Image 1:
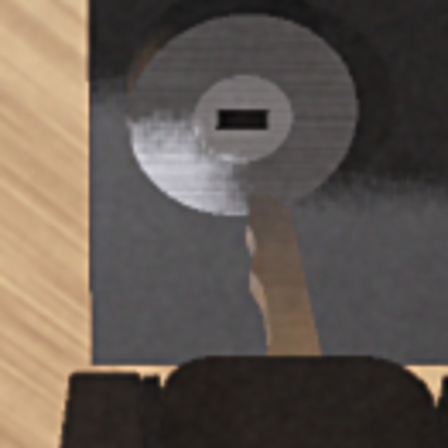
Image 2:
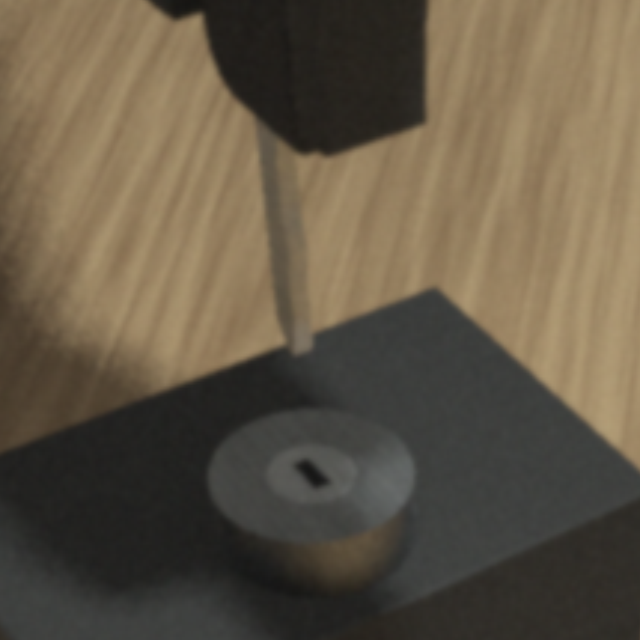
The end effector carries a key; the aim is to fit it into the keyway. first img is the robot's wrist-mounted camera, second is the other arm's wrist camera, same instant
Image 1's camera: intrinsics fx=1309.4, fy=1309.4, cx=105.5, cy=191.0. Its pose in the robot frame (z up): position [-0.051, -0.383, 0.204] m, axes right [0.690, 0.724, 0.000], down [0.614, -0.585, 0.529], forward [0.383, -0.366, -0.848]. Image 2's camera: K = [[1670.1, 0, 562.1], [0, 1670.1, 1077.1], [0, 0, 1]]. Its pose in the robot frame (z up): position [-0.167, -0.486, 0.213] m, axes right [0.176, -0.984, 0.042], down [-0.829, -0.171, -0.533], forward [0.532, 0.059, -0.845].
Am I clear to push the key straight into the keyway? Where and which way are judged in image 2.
Yes. It's lined up and straight, so slide it straight in.
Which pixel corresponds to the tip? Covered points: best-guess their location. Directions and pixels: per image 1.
(257,203)
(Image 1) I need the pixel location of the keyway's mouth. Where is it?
(242,119)
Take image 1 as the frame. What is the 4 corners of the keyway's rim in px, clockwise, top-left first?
(217,109), (269,109), (267,129), (216,129)
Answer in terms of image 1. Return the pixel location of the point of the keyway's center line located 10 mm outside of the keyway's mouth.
(250,161)
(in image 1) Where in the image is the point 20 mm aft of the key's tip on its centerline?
(277,313)
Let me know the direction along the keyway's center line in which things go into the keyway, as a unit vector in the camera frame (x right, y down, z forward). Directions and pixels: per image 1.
[0.00, -0.53, 0.85]
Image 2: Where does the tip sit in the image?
(299,348)
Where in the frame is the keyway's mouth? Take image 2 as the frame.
(311,474)
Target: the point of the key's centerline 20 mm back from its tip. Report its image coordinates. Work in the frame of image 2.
(284,194)
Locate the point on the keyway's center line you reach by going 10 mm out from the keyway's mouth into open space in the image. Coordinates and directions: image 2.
(305,410)
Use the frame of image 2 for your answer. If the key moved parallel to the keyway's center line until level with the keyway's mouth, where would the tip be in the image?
(312,473)
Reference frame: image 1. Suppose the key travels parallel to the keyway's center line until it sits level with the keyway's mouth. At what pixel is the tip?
(242,120)
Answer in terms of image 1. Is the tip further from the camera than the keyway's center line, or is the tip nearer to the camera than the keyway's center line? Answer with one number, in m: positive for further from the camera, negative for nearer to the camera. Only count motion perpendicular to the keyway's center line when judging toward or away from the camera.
0.000
